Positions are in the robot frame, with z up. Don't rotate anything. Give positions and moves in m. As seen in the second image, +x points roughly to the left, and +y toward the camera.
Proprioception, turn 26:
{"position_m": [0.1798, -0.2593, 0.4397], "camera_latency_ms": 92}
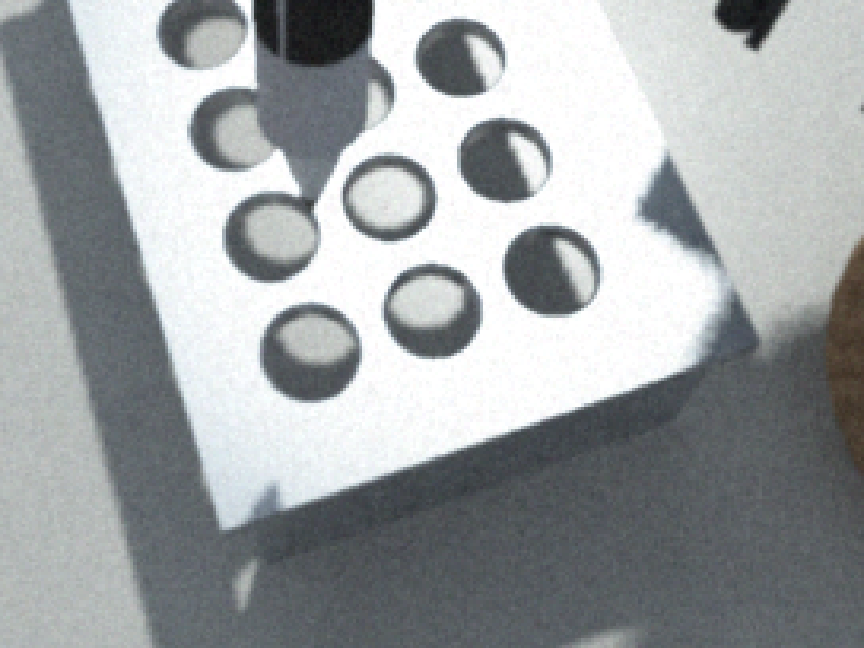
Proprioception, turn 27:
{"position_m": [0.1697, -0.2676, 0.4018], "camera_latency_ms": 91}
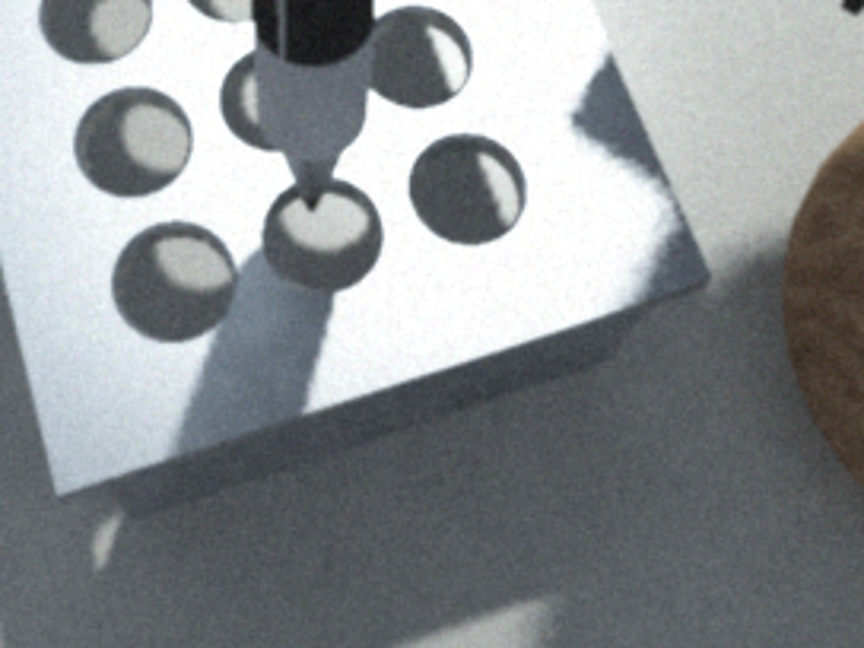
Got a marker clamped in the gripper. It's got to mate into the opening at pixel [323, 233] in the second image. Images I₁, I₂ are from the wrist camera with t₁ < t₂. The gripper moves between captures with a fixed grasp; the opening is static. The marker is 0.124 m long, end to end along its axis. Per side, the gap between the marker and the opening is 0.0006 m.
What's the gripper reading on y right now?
-0.2676
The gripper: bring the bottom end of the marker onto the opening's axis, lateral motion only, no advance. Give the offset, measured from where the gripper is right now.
[-0.0011, 0.0031, 0.0000]
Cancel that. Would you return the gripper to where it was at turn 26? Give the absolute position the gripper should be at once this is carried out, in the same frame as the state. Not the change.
[0.1798, -0.2593, 0.4397]
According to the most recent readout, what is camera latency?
91 ms
